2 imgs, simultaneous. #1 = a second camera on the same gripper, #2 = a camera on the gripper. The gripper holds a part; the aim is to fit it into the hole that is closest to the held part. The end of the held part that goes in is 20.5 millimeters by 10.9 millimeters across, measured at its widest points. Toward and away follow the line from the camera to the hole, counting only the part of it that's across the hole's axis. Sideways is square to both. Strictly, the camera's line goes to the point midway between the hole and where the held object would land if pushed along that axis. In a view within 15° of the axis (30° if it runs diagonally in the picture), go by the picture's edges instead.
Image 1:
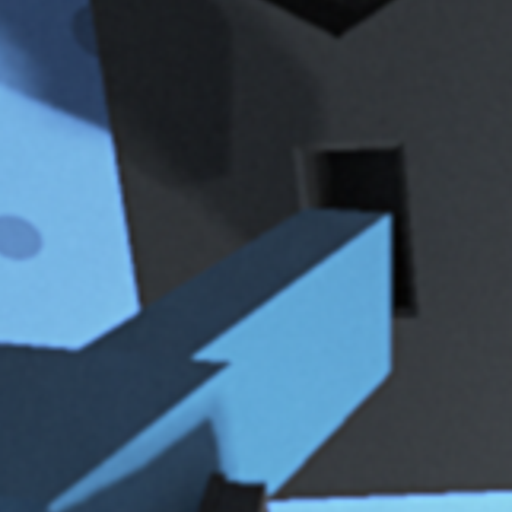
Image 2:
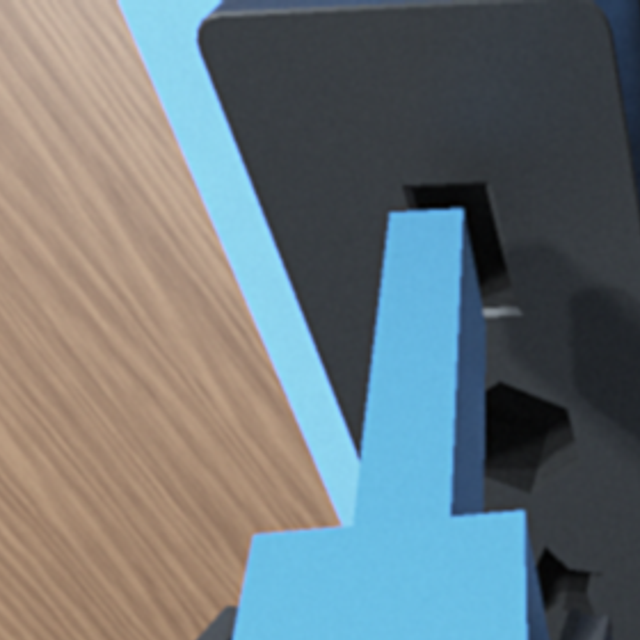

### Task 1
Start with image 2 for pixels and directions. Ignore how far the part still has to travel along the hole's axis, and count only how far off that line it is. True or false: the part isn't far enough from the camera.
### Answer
True
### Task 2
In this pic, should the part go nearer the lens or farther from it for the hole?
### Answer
Farther
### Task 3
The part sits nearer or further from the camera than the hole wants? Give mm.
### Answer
Nearer, 3.1 mm.
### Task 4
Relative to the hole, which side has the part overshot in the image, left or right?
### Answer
Left
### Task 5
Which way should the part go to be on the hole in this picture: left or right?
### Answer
right
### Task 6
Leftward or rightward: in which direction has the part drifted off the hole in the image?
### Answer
Leftward
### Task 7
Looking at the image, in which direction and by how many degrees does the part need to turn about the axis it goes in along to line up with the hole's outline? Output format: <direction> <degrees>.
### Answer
counterclockwise 4
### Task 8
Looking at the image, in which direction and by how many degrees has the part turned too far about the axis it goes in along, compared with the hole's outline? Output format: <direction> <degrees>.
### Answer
clockwise 4
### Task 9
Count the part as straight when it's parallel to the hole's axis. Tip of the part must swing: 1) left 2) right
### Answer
2
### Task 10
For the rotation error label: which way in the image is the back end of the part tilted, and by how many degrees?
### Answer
Right, 10°
